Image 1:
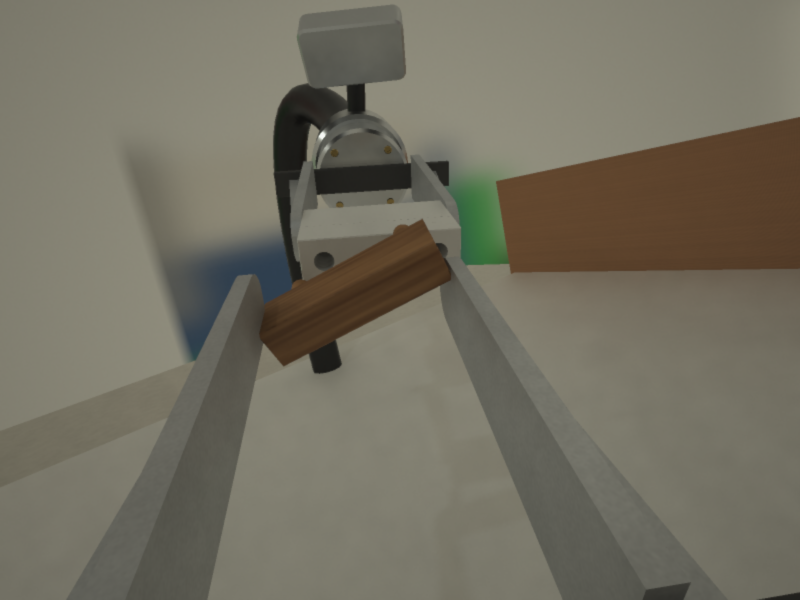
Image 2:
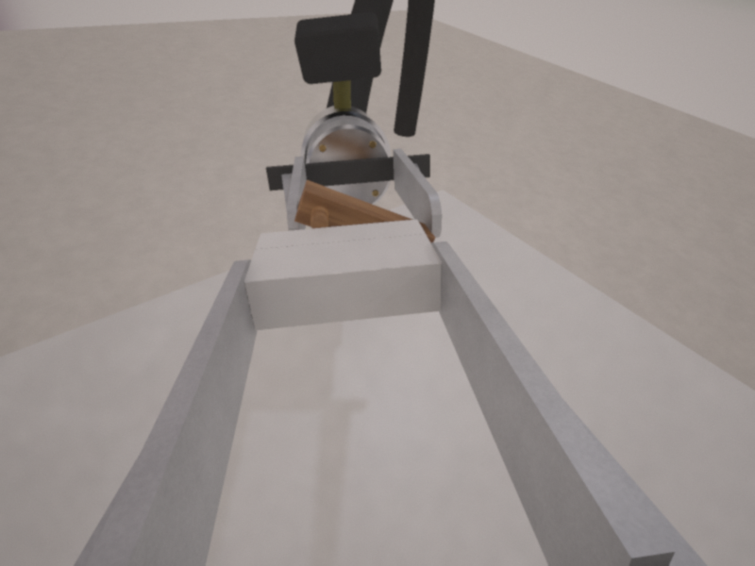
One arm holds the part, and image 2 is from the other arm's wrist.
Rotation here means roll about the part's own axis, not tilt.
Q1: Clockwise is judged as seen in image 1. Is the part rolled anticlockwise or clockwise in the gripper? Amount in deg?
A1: Anticlockwise, 25 degrees
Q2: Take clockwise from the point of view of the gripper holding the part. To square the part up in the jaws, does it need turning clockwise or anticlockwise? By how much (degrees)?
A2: Clockwise, 25 degrees
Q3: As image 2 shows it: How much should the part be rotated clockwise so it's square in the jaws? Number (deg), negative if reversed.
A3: -25
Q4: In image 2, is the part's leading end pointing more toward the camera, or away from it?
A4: Toward
